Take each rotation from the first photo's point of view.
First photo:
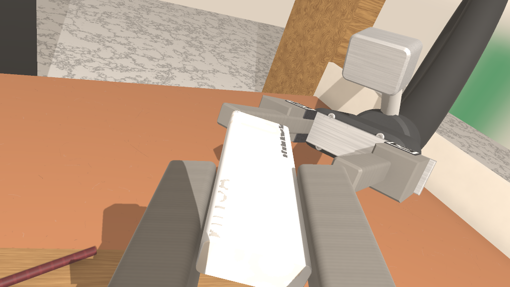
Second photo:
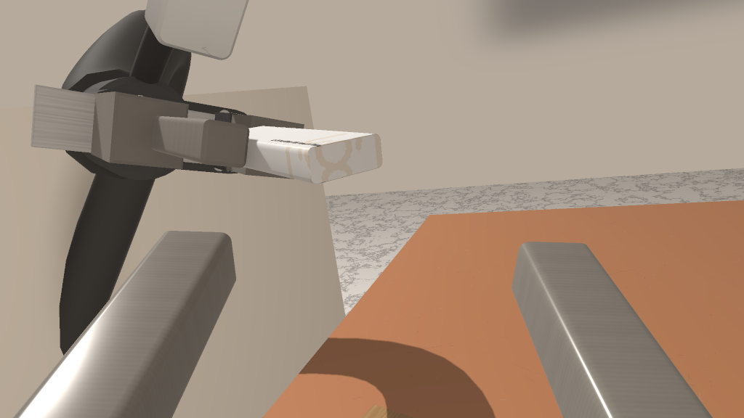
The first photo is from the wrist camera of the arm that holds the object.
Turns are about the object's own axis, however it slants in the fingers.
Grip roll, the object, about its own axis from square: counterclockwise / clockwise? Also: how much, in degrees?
clockwise, 17°
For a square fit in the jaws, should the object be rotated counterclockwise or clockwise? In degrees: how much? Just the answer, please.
counterclockwise, 17°
